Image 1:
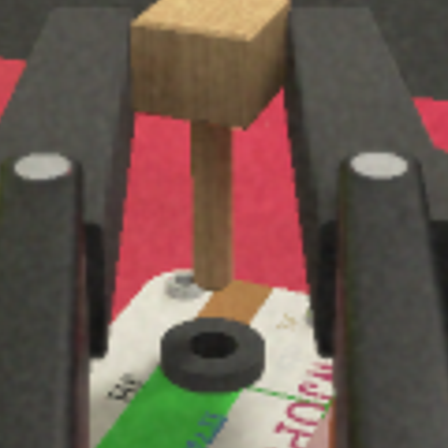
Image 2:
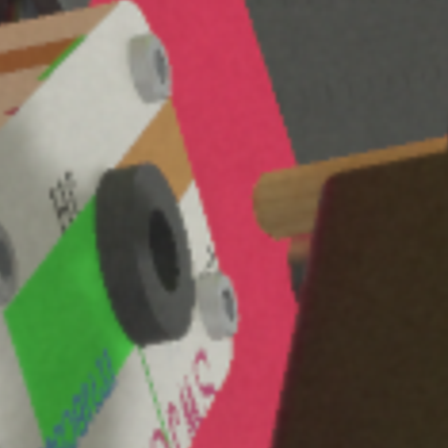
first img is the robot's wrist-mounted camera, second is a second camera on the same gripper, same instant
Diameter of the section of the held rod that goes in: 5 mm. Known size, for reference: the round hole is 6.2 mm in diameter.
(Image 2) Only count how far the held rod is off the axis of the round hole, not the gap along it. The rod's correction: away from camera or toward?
Toward the camera.
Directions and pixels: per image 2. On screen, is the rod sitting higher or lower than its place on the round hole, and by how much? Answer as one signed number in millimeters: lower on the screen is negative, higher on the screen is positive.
+1.6 mm
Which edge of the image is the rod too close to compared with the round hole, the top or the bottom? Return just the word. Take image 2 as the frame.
top
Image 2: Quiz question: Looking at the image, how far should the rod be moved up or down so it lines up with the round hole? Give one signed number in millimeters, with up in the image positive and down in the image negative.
-1.6 mm
